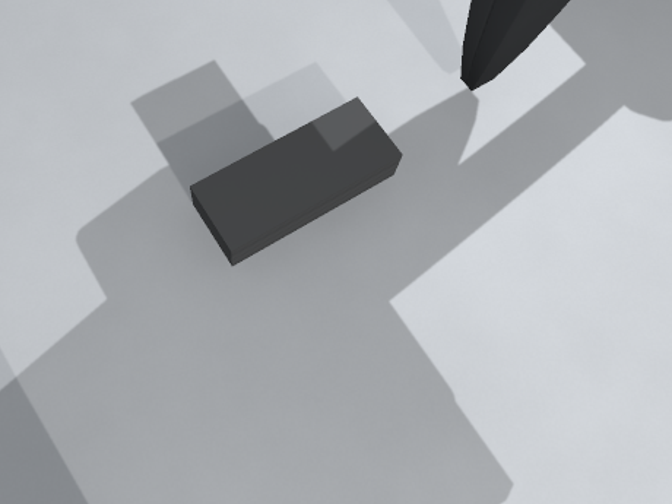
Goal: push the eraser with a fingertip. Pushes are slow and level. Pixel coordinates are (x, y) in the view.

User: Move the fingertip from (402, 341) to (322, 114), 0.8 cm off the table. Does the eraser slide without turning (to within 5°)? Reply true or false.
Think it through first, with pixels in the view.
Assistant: In the view, it goes mostly up.
The center of mass is at (295, 180).
The push's line passes right of the center of mass.
Pushing up, right of the center of mass, turns it counterclockwise.
Answer: false
